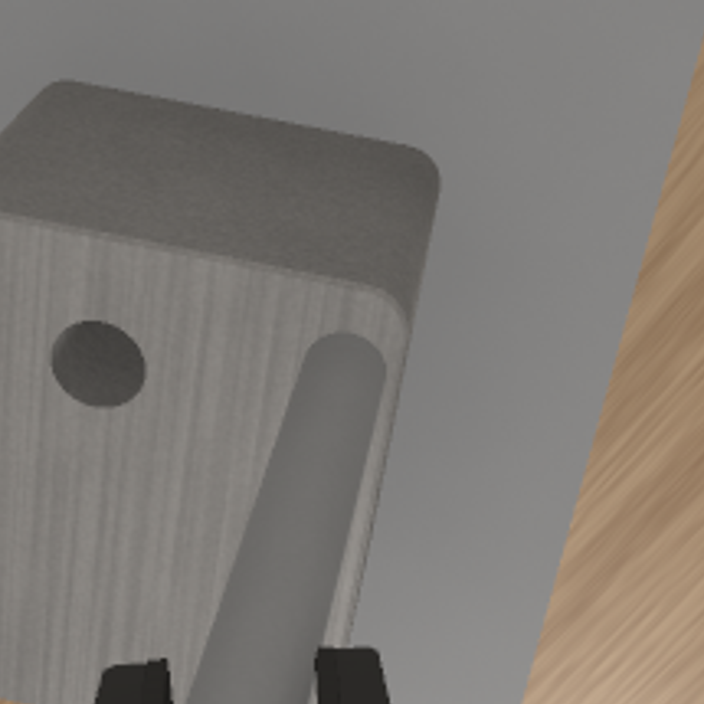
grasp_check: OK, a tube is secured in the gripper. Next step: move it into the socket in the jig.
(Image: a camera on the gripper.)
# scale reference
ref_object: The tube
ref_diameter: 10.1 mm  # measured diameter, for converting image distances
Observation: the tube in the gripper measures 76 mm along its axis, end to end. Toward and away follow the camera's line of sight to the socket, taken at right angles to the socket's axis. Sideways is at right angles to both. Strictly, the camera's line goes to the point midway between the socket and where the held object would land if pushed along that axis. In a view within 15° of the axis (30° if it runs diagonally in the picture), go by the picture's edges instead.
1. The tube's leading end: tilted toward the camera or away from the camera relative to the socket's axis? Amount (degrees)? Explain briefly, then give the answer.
If it were straight, the tube would be seen about 28° from end-on
It's seen about 28° from end-on
Its rear end leans 28 - 28 = 0°
=> 0°
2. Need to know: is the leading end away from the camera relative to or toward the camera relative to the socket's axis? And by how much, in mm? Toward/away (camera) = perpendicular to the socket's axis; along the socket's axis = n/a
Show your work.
Leading end at [344, 370], socket at [98, 365]
Gap along the axis ≈ 0.1 mm
Pushed straight in, it lands at [344, 370]
Its miss has a component of 94.5 px toward the camera
Scale that way ≈ 7.27 px/mm
Offset = 94.5 / 7.27 = 13.0 mm
=> toward, 13.0 mm
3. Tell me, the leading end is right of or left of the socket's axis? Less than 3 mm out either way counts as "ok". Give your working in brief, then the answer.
Leading end at [344, 370], socket at [98, 365]
Gap along the axis ≈ 0.1 mm
Pushed straight in, it lands at [344, 370]
Its miss has a component of 228.1 px right
Scale that way ≈ 8.39 px/mm
Offset = 228.1 / 8.39 = 27.2 mm
=> right
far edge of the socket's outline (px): [83, 403]
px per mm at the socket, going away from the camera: 7.1
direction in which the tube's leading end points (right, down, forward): [0.14, -0.49, 0.86]
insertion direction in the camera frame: [0.14, -0.49, 0.86]
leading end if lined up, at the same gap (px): [97, 365]
